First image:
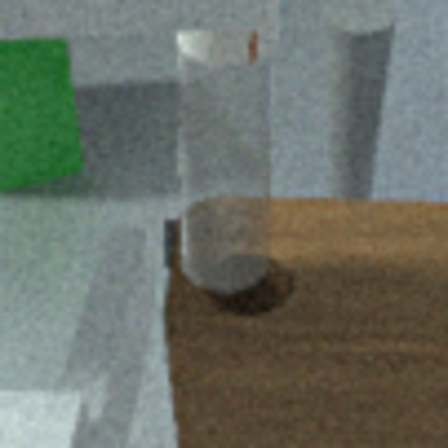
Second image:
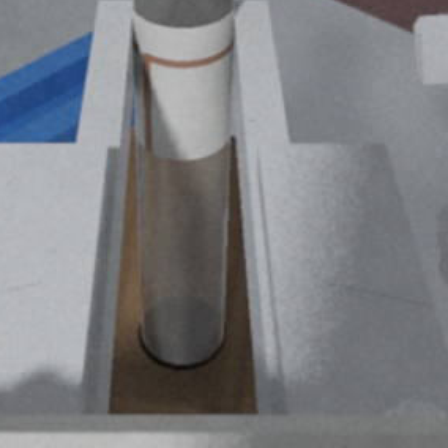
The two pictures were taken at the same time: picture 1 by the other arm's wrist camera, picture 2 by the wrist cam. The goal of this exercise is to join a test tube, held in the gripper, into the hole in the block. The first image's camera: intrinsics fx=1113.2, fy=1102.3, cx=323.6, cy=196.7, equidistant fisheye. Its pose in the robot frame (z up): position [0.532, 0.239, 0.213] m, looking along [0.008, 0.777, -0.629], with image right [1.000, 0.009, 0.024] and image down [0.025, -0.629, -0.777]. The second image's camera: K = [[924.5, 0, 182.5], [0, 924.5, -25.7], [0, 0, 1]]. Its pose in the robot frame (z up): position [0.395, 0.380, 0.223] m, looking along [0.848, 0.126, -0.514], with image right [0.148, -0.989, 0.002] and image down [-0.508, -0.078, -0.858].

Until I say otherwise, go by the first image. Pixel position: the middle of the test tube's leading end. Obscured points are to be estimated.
[225, 266]
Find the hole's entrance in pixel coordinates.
[248, 284]
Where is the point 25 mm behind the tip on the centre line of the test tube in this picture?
[225, 164]
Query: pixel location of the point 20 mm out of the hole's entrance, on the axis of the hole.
[246, 207]
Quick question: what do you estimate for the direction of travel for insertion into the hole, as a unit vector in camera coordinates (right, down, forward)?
[-0.02, 0.78, 0.63]
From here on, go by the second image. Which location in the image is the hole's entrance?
[181, 332]
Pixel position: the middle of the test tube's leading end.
[183, 332]
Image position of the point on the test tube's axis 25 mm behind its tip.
[183, 240]
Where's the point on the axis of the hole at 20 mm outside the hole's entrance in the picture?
[182, 264]
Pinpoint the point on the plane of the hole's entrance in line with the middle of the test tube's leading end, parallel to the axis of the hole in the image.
[182, 350]
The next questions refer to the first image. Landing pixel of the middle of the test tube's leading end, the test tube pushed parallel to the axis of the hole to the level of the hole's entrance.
[226, 286]
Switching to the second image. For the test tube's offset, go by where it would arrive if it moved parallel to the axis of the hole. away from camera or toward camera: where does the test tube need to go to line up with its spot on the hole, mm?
away from camera, 4.4 mm
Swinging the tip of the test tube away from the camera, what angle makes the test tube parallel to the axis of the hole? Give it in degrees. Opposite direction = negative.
2.0
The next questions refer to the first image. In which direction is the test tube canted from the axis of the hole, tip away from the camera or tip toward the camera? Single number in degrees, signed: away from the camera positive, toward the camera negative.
-0.2
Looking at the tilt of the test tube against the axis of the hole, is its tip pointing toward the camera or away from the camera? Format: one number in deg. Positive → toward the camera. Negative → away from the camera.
0.2
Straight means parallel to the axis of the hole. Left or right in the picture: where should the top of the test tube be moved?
Left
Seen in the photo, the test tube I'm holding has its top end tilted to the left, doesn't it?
No
